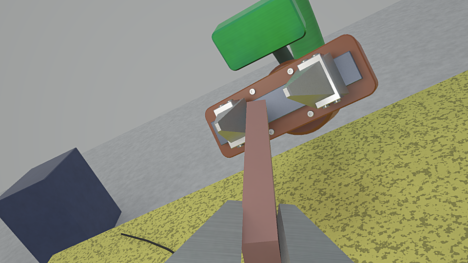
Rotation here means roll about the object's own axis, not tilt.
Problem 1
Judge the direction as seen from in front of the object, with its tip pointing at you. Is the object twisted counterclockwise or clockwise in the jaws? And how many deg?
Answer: 12° clockwise
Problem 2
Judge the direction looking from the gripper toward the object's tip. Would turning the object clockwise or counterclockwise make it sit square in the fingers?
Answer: Clockwise
